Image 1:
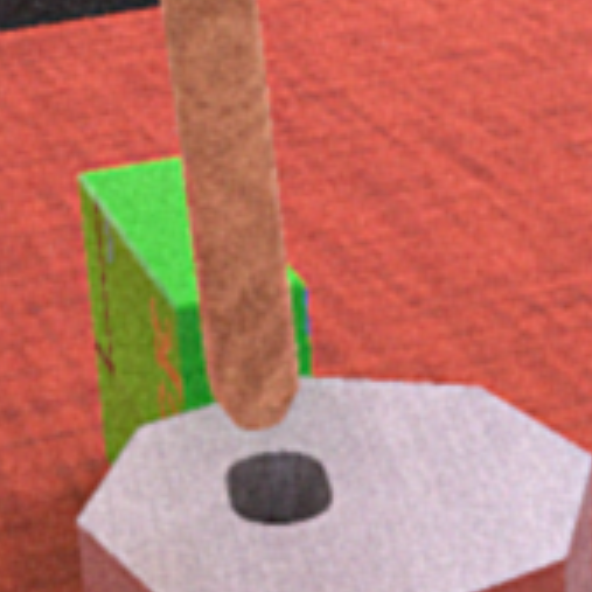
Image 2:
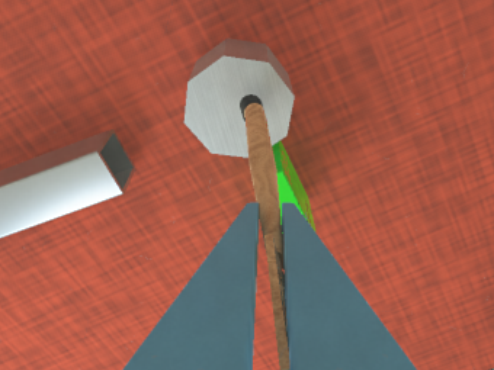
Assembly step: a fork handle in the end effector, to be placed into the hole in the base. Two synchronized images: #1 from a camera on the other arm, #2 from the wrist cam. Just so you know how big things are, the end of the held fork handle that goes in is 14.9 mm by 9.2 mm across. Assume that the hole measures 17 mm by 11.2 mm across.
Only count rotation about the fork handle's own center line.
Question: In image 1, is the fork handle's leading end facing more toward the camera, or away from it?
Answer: away

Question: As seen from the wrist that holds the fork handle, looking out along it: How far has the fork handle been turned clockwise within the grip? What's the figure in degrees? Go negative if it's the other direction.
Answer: -13.3
